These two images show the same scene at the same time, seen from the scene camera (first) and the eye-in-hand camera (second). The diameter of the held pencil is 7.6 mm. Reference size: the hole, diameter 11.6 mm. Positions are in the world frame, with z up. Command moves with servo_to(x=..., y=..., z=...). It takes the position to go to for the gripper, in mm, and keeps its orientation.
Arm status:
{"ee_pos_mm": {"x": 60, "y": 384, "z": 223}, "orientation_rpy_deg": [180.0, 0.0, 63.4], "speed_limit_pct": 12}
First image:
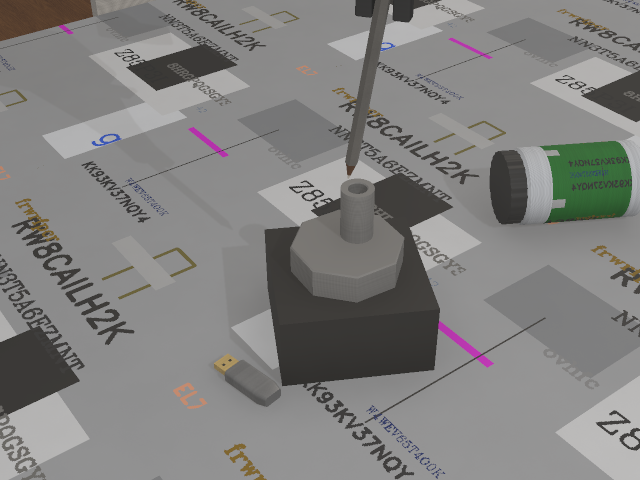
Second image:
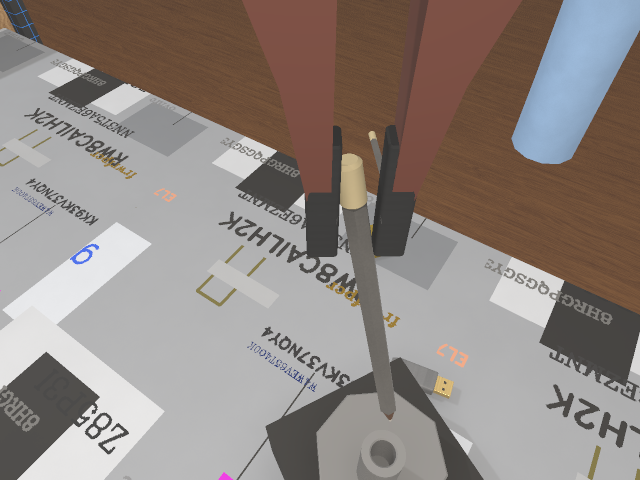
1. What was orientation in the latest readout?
[180.0, 0.0, 63.4]
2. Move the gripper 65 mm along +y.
servo_to(x=60, y=449, z=223)
